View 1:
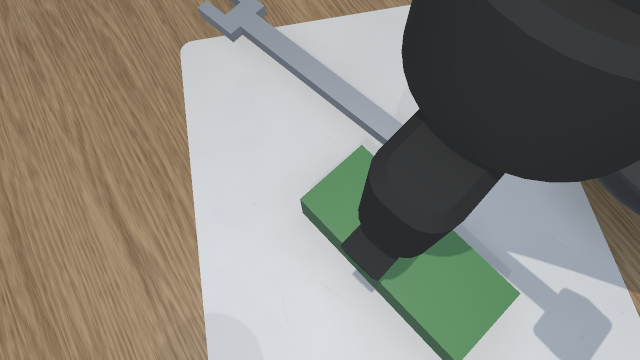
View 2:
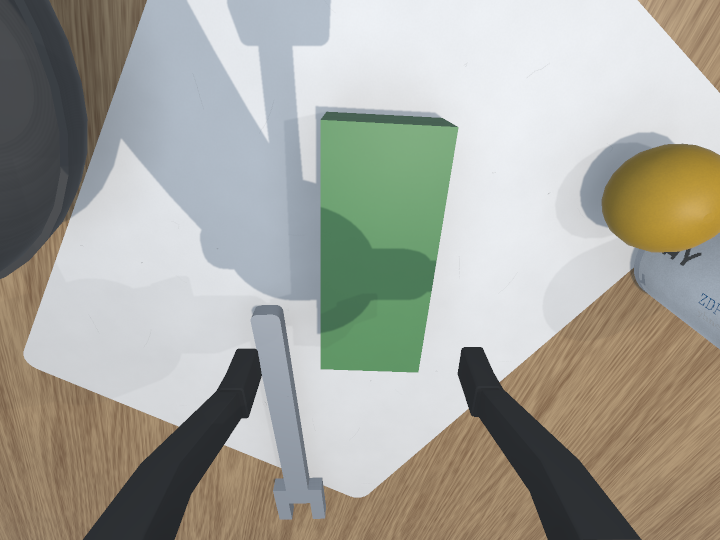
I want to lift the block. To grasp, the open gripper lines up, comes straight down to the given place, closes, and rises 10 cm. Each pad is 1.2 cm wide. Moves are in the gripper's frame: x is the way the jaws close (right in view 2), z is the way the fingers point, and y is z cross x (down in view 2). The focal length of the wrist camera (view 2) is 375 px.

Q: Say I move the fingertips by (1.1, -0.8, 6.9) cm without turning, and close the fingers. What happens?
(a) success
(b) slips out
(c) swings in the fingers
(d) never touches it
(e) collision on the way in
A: a

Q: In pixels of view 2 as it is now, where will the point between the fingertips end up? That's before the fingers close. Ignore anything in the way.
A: (378, 263)

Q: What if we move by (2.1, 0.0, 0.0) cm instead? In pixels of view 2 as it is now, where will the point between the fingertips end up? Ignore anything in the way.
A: (412, 361)

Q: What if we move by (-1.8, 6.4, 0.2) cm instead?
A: (322, 459)
